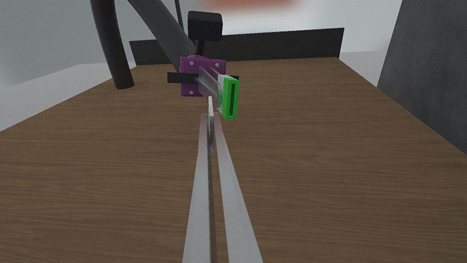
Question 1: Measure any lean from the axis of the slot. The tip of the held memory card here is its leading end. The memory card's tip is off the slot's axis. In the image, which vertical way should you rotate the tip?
Down

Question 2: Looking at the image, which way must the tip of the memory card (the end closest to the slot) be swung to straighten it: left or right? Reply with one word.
left

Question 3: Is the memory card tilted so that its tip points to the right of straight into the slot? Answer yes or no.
yes

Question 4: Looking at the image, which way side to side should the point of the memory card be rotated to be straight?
Left

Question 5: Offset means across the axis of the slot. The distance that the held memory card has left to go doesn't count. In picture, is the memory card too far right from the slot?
No

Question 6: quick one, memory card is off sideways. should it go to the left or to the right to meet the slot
to the right

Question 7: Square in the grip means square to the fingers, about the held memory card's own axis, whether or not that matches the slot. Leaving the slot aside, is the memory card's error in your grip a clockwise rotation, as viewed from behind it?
Yes

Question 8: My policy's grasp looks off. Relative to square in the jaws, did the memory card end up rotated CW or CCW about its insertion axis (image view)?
CW

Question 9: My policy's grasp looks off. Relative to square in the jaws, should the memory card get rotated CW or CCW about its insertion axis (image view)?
CCW

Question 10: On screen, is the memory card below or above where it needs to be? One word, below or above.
below

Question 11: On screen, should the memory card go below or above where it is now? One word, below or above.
above

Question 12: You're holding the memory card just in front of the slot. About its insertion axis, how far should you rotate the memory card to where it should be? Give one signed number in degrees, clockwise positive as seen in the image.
+4°
